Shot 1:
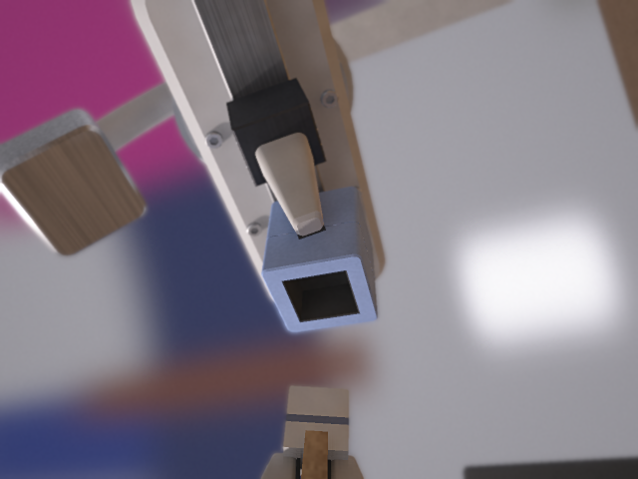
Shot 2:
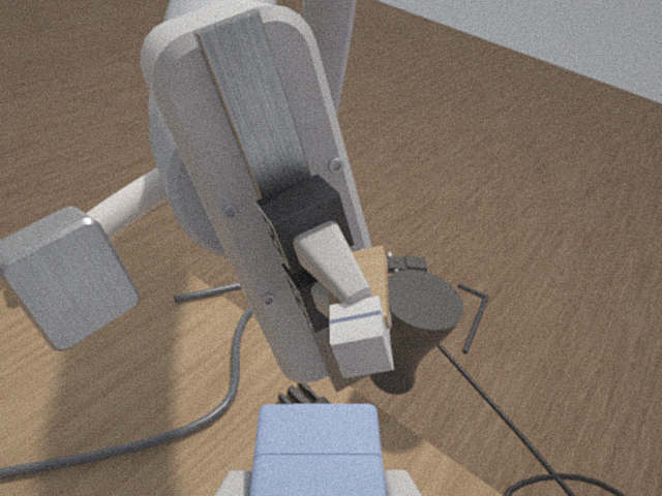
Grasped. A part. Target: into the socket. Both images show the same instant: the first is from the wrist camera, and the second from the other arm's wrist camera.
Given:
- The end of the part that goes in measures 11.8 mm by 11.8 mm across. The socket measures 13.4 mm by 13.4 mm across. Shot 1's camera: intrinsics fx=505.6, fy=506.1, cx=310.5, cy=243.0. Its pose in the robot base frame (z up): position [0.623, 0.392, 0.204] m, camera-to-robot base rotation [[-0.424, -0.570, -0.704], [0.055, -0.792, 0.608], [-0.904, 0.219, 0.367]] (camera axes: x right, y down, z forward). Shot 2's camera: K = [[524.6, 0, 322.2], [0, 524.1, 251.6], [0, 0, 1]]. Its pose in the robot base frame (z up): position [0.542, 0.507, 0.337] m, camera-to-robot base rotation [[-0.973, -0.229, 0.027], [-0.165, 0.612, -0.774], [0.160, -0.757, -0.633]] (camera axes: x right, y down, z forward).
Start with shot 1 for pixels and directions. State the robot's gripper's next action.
Twist the part 16° anticlockwise, as seen from its back end. Move the part 10.3 mm nearer to the camera. Then push it straight in.
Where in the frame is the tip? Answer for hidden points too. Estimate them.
(318, 401)
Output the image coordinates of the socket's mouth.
(321, 297)
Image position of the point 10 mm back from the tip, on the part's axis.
(316, 449)
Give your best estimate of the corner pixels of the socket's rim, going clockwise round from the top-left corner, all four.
(283, 281), (345, 271), (358, 312), (300, 321)
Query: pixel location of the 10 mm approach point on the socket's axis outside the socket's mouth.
(321, 334)
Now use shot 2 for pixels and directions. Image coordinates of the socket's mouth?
(317, 439)
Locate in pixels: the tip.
(362, 357)
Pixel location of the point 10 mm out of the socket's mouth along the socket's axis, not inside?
(317, 398)
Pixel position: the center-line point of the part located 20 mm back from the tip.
(358, 298)
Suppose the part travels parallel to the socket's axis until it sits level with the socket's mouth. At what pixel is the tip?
(369, 430)
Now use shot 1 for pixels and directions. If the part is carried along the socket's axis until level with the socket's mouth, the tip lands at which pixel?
(320, 327)
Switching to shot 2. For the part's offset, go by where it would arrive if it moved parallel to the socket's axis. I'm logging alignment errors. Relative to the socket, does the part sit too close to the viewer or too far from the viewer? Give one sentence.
It sits too close to the viewer.
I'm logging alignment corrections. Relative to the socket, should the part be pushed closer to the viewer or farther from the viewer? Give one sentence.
It should be pushed farther from the viewer.
